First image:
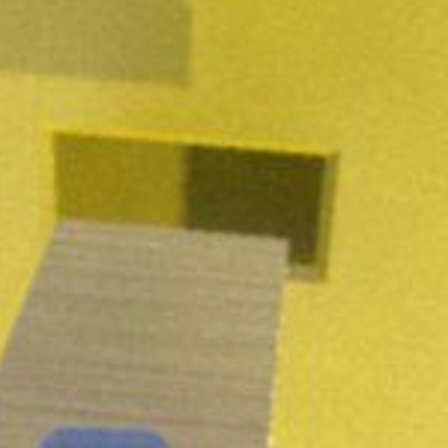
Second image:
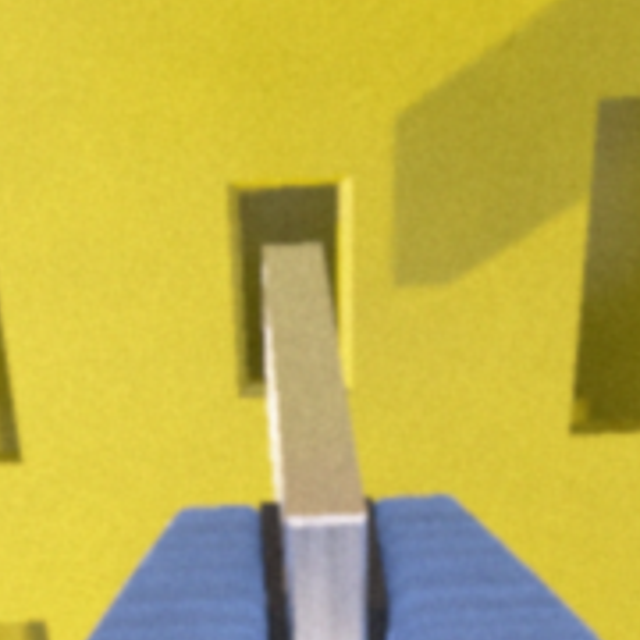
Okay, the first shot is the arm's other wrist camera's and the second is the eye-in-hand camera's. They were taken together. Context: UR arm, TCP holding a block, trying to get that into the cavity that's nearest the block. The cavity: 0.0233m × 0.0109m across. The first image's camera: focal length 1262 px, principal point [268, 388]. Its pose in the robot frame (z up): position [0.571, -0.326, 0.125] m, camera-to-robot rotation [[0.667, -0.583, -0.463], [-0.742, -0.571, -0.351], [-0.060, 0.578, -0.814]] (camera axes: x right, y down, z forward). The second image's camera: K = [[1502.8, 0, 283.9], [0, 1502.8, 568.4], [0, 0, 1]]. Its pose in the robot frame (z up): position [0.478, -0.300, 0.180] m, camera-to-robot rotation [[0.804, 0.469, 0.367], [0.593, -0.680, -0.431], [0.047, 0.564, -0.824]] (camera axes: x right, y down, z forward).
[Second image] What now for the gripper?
It's lined up and straight, so slide it straight in.
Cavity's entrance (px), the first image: [185, 206]
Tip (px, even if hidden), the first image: [173, 259]
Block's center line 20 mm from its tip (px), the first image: [137, 405]
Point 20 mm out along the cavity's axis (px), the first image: [154, 331]
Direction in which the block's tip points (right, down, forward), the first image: [0.06, -0.58, 0.81]
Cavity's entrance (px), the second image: [292, 292]
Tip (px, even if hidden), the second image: [293, 326]
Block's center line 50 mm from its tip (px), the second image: [326, 606]
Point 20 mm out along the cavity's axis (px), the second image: [302, 376]
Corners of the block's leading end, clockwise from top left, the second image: [266, 248], [316, 246], [319, 400], [272, 402]
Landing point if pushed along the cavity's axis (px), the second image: [289, 292]
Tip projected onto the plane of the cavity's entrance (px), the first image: [185, 209]
